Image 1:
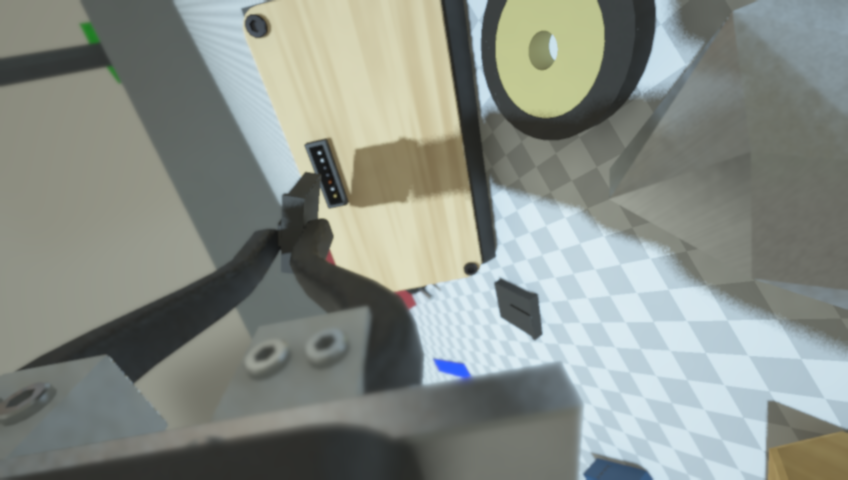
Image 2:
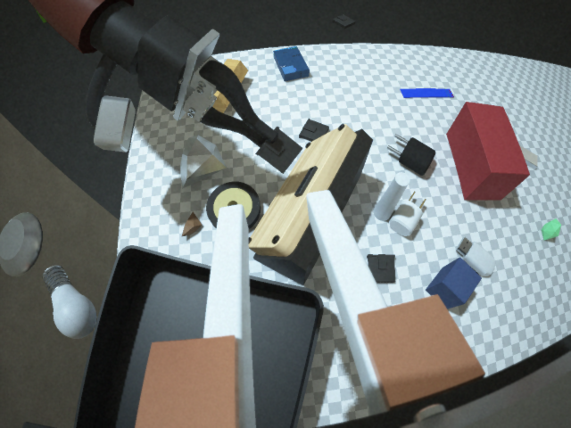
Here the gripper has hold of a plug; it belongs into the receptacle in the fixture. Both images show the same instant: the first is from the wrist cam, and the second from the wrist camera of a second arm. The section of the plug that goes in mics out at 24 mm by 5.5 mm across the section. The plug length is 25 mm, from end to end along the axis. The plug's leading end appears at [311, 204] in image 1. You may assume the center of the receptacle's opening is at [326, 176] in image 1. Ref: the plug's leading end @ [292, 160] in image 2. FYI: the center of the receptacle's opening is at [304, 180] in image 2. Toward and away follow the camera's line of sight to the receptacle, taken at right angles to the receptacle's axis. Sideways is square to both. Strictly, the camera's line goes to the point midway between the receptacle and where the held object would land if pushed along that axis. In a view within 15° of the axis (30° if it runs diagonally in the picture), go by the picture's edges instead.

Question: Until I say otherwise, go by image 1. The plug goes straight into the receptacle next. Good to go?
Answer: Not yet. Tilt the plug's rear end 2° to the left, pivoting on its leading end. Twist it 24° anticlockwise, as seen from its rear end. Move the plug 2.3 mm to the right and 4.8 mm toward the top of the picture. Then push it straight in.
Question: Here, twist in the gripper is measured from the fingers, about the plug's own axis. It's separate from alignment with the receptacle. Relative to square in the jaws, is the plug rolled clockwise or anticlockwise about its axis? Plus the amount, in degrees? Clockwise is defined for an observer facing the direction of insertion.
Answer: Clockwise, 22°
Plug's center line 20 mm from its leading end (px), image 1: [296, 230]
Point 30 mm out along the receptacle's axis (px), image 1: [305, 207]
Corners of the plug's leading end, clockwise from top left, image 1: [304, 170], [321, 173], [317, 235], [302, 233]
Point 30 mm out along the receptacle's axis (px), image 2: [274, 155]
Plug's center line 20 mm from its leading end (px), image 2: [271, 144]
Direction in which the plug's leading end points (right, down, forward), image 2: [0.77, 0.57, 0.28]
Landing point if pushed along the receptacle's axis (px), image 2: [309, 174]
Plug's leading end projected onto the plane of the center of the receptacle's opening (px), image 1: [322, 188]
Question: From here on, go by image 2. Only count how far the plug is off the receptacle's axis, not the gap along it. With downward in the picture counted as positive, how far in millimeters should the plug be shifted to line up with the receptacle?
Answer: +5.3 mm
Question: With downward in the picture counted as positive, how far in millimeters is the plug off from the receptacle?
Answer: -5.3 mm
